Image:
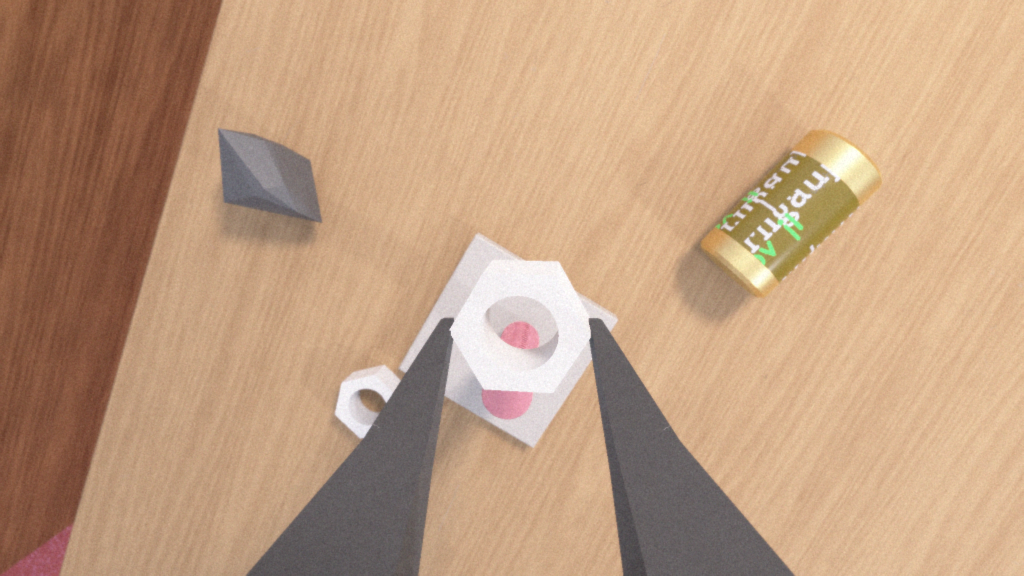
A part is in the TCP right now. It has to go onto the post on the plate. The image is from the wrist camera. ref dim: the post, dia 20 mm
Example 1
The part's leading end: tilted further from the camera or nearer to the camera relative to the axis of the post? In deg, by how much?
4 deg nearer
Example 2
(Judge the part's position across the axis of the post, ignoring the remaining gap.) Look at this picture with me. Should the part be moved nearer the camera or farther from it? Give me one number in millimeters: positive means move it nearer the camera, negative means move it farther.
-43.1 mm
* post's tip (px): (506, 396)
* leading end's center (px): (525, 315)
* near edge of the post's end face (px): (511, 374)
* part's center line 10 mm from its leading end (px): (521, 325)
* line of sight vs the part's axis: 18 deg
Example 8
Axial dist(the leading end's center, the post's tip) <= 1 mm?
no
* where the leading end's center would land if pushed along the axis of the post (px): (531, 287)
